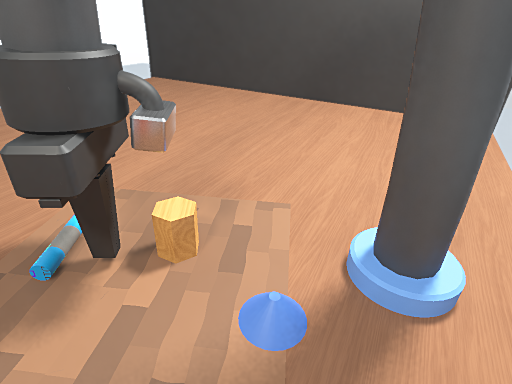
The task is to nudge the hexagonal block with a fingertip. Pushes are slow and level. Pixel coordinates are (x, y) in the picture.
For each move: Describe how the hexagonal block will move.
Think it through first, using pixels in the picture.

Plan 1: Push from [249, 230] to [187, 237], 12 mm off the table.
Center of mass: [176, 229]
The line of the push goes through the center of mass.
That leaves almost no lever to turn it.
Answer: It slides along with almost no turn.
